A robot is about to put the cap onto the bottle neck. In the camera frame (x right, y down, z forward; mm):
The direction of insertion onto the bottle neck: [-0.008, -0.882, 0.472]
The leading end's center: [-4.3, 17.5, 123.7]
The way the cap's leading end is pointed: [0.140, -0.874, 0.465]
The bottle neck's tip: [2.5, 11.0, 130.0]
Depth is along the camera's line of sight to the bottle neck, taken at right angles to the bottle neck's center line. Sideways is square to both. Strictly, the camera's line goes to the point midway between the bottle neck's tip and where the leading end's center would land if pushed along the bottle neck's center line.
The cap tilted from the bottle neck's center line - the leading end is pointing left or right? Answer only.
right
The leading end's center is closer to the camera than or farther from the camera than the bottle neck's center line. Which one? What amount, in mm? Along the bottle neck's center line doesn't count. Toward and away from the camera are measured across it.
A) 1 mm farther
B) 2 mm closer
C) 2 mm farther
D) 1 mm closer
B
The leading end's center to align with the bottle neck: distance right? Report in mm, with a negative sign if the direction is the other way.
7
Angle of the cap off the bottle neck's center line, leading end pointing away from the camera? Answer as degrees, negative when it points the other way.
-0.2
